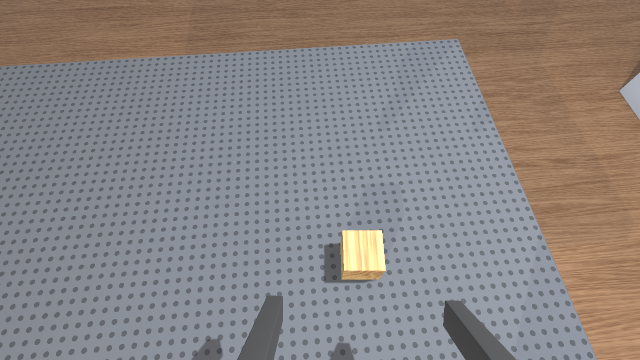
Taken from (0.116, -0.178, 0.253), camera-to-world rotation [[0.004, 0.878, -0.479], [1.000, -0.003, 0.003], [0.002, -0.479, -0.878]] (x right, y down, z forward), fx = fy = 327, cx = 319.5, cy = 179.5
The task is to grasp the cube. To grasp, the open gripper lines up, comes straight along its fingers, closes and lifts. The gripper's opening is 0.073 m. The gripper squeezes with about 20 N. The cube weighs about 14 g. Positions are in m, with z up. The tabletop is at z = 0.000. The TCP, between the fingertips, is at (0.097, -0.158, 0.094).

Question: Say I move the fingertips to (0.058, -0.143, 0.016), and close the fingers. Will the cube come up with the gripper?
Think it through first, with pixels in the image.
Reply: Open fingertips: (317, 265) and (418, 268)
Their height above the table: 0.016 m
Way in: clear.
The fingers overlap it by 0.014 m from their tips.
Width at the pads: 0.028 m
Once gripped, the pads press on it head-on.
Weight: about 14 g
Center of mass: (361, 255)
The pads can hold that.
Answer: Yes

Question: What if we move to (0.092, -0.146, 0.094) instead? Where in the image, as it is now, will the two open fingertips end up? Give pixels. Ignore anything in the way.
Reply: (309, 296) and (467, 300)

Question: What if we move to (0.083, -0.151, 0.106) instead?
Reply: (297, 271) and (462, 276)

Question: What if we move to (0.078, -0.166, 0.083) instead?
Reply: (270, 272) and (413, 276)

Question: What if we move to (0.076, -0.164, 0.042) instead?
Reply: (282, 283) and (399, 287)

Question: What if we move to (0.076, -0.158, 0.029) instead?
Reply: (294, 287) and (404, 290)

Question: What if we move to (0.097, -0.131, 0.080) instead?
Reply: (339, 312) and (488, 316)
